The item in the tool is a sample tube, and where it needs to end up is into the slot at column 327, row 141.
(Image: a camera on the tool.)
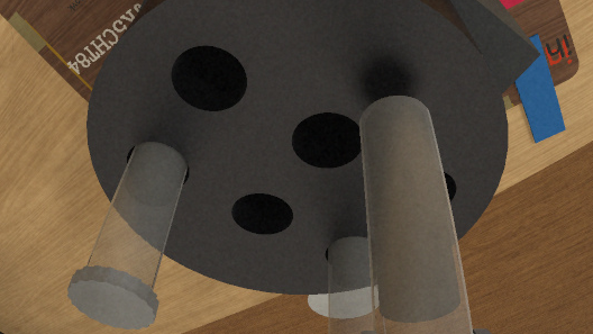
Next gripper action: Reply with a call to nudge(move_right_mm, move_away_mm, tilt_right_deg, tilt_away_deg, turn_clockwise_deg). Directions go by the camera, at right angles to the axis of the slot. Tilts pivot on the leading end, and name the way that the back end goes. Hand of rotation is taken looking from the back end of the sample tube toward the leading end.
nudge(-24.2, 14.9, 1, -6, 0)
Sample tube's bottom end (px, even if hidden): (394, 120)
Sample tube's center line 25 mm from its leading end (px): (404, 179)
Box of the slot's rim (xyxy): [291, 112, 363, 168]
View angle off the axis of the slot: 40 degrees
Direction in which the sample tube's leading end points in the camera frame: [0.05, -0.72, 0.69]
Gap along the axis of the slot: 11 mm
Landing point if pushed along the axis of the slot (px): (390, 101)
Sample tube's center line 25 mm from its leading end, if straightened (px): (405, 172)
